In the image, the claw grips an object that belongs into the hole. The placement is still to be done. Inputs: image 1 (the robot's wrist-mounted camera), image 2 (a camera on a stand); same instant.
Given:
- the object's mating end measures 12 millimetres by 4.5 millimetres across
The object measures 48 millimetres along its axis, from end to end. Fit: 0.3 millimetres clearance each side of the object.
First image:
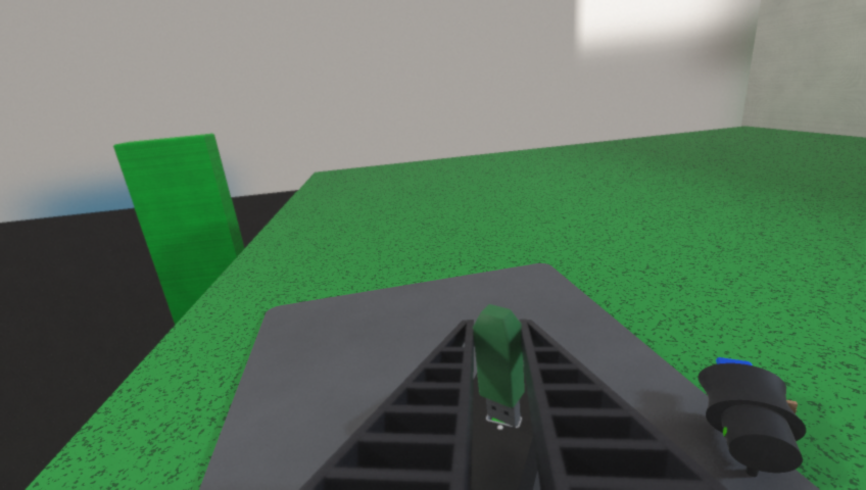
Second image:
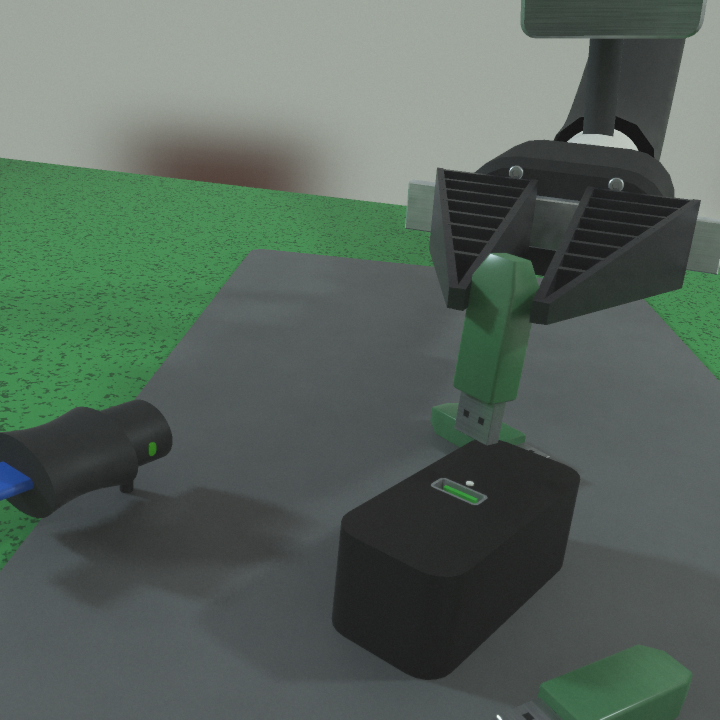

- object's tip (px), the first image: (503, 417)
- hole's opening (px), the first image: (503, 418)
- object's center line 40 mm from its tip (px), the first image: (497, 330)
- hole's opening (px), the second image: (458, 491)
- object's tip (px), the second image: (475, 436)
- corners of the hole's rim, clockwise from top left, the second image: (432, 485), (443, 478), (485, 496), (475, 504)
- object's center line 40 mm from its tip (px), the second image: (504, 288)
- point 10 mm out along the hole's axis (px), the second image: (464, 456)
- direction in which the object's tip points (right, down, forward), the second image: [-0.13, 0.94, 0.31]
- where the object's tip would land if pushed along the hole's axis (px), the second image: (469, 472)
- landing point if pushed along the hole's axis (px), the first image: (504, 439)
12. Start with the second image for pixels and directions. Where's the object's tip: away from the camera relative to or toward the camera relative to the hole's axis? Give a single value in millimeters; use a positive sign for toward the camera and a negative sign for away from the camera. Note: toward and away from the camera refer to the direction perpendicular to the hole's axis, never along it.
-11.2
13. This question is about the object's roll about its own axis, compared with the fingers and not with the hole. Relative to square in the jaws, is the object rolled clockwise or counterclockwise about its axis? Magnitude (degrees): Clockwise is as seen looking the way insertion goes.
clockwise, 30.5 degrees
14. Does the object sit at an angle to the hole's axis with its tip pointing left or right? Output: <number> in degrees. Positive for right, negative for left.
-2.0
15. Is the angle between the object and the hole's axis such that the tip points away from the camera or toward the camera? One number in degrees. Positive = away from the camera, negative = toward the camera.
-2.7
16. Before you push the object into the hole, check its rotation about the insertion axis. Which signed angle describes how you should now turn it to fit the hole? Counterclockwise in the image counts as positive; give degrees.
+12.8°
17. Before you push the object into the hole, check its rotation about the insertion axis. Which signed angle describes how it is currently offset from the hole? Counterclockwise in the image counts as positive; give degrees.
-12.8°
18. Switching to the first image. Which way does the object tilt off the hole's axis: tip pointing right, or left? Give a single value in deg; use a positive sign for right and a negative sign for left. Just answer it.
+1.5
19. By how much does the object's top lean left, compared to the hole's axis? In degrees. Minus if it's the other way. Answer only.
+1.5
